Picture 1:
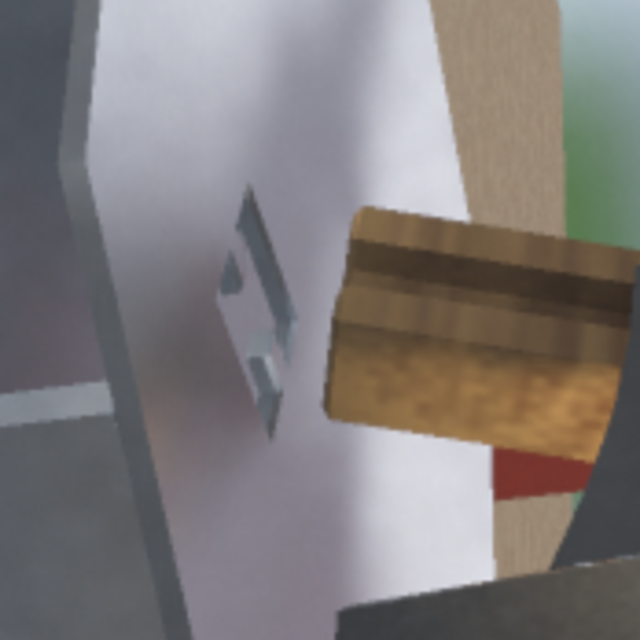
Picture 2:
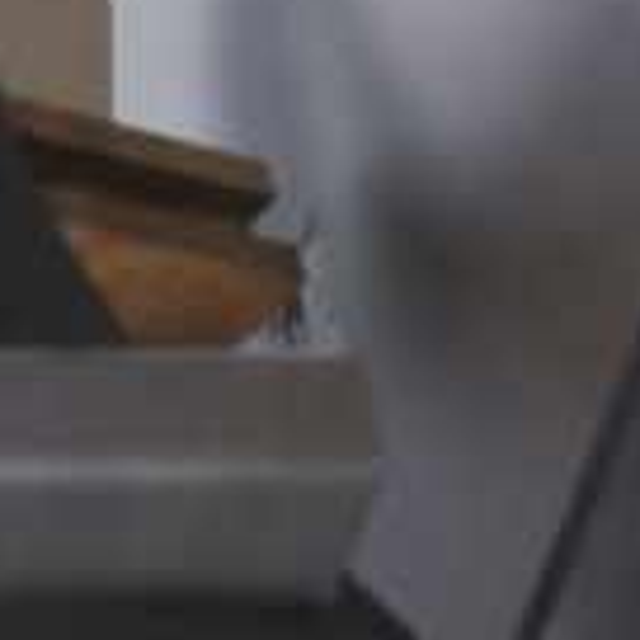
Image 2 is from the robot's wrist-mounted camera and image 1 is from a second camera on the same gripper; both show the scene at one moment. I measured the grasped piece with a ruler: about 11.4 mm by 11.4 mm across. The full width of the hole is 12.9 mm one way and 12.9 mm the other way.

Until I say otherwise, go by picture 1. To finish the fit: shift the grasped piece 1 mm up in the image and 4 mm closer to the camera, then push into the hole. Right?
Not yet. Tilt the grasped piece's tail end 17 degrees up in the image and 12 degrees closer to the camera, pivoting on its tip. Twist it 9 degrees clockwise, as seen from its tail end. Then make that move, and guide it straight in.
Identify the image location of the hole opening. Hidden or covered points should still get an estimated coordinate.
(260,310)
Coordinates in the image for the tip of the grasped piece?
(337,311)
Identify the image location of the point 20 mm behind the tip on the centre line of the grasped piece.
(602,353)
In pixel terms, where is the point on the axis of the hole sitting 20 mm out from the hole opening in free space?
(529,275)
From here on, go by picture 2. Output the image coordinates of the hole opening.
(300,320)
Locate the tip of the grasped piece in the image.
(248,265)
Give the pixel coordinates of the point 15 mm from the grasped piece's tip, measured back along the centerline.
(86,227)
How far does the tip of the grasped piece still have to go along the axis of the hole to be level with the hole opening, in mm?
5 mm
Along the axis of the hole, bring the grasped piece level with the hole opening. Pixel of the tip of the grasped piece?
(306,268)
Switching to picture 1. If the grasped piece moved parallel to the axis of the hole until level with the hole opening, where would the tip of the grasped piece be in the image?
(278,318)
